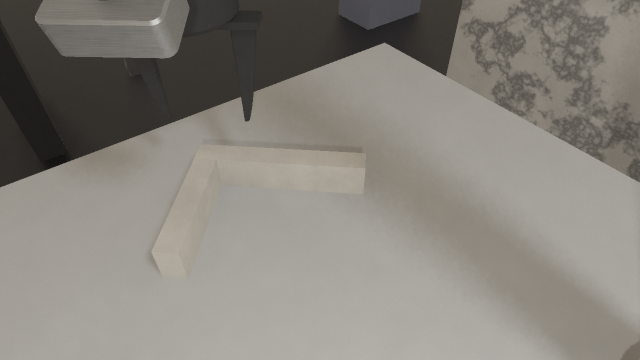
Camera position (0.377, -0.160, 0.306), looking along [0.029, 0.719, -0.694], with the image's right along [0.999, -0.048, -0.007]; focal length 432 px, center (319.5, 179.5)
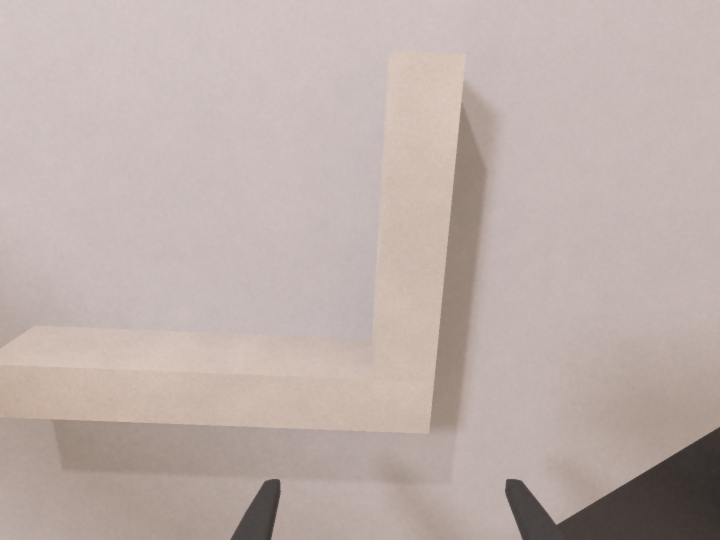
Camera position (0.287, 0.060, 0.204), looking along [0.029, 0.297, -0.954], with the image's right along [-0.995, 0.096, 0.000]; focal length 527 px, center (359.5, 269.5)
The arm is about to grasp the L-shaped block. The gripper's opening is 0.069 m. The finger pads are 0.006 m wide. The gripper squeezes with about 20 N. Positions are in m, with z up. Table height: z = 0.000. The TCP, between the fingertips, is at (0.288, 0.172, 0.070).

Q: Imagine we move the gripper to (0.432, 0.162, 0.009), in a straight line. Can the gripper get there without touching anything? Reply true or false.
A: false
